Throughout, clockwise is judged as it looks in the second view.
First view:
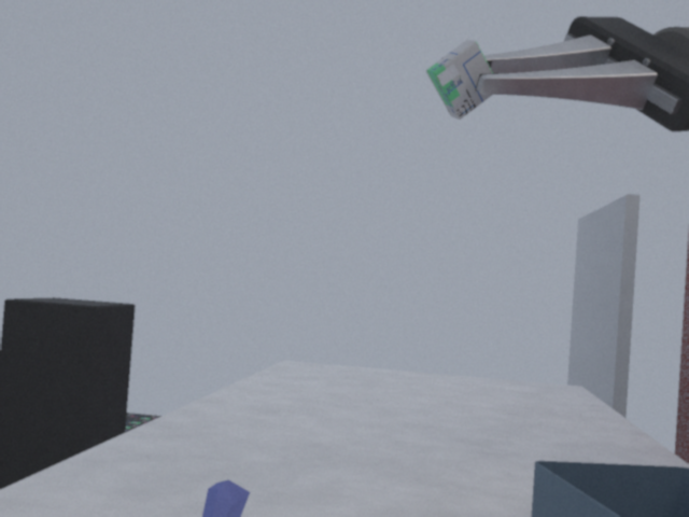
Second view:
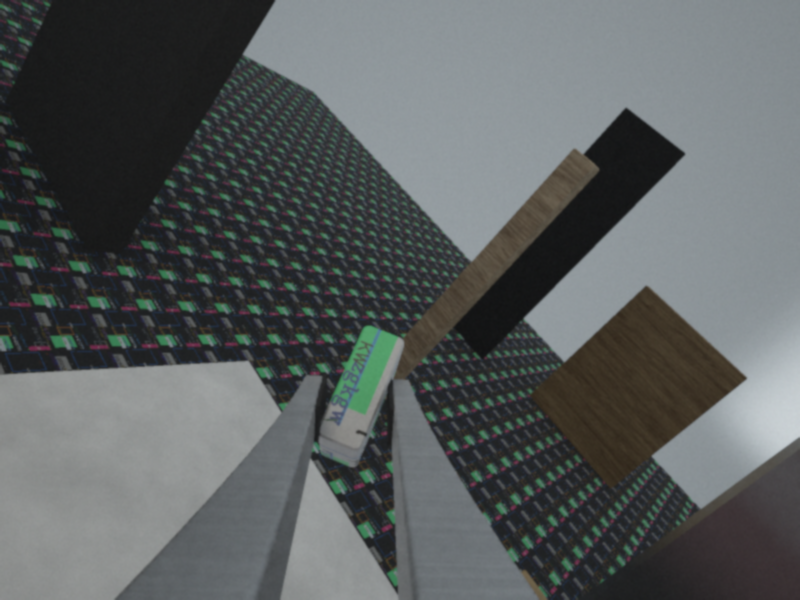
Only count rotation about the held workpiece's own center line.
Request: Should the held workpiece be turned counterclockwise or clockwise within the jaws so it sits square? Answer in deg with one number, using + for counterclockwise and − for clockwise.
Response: 20
